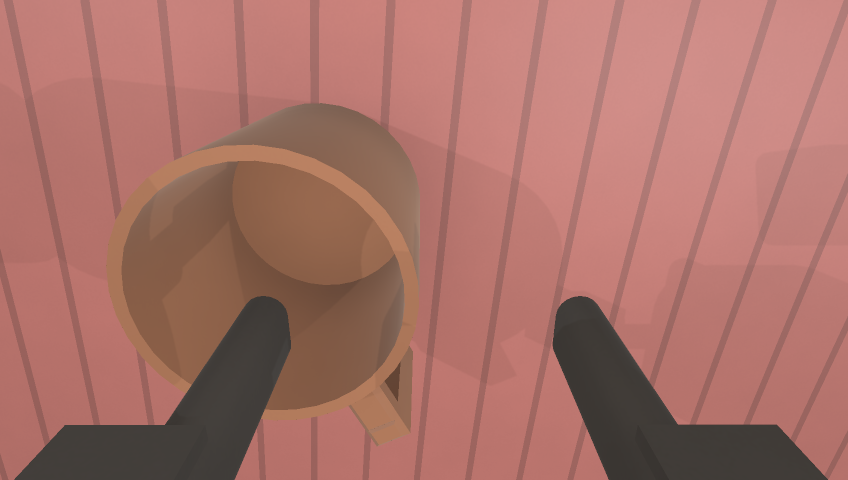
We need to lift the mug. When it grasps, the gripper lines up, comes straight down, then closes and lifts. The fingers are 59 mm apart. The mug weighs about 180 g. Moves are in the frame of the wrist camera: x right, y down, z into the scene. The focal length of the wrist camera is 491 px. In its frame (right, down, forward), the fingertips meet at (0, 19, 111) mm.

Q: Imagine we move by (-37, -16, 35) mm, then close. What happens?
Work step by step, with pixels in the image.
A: Open fingertips: (197, 249) and (395, 249)
Their height above the table: 49 mm
Way in: a finger hits the mug at (414, 271).
Answer: A finger hits the mug on the way in.
